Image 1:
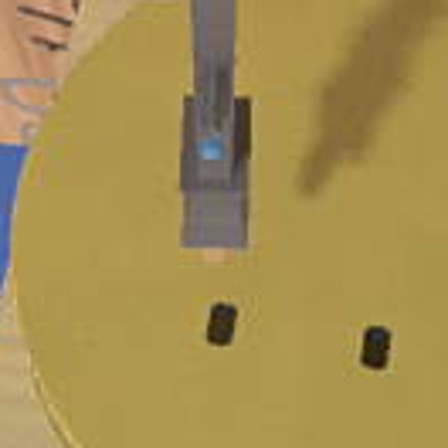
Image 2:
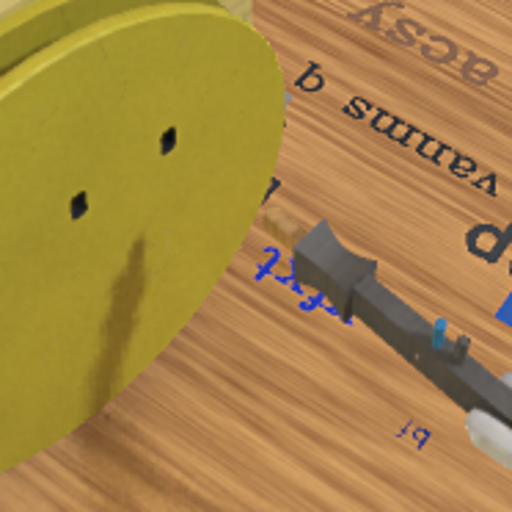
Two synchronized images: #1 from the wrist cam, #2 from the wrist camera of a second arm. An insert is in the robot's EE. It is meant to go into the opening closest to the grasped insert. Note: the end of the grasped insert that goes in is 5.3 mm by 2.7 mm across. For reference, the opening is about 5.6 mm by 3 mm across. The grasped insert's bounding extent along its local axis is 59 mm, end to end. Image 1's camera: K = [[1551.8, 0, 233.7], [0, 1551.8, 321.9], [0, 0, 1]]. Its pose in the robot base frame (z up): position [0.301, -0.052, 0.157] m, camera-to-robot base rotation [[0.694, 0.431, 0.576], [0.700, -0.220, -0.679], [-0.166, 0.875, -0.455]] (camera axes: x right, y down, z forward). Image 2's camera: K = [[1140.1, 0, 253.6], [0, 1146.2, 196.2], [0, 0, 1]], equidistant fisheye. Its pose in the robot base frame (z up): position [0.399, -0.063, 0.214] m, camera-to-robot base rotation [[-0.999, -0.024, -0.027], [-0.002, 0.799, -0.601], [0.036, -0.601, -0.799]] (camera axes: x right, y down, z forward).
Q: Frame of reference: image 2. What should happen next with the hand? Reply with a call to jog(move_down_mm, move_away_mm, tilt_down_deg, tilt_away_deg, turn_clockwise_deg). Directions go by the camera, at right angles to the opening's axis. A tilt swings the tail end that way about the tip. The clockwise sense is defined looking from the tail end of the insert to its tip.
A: jog(1.0, 1.7, 0, -1, 8)
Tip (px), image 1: x=216, y=243
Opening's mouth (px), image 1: x=221, y=324
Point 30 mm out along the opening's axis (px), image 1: x=220, y=190
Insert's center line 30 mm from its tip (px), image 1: x=215, y=71
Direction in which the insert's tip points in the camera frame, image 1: [-0.01, 0.47, 0.88]
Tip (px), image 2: x=268, y=216
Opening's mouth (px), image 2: x=168, y=141
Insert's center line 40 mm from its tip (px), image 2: x=471, y=386
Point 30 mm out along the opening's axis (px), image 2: x=303, y=254
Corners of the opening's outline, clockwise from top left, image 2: x=160, y=135, x=174, y=125, x=175, y=147, x=161, y=157
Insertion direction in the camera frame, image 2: [-0.71, -0.58, 0.40]
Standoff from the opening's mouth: 22.6 mm
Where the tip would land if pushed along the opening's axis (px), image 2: x=168, y=132
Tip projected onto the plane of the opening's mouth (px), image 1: x=218, y=338

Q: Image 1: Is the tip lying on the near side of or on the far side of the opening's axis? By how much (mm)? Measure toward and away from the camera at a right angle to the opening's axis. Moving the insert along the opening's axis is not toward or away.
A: Near side, 2.0 mm
